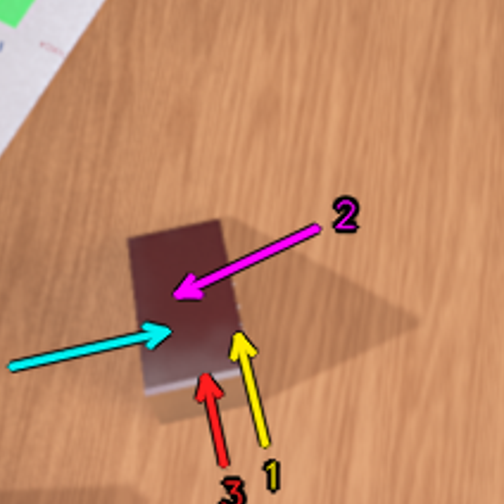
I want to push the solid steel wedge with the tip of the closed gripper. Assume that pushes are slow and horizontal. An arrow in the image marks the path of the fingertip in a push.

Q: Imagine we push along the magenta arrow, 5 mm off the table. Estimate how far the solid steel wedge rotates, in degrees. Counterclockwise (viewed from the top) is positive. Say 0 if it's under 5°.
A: 40
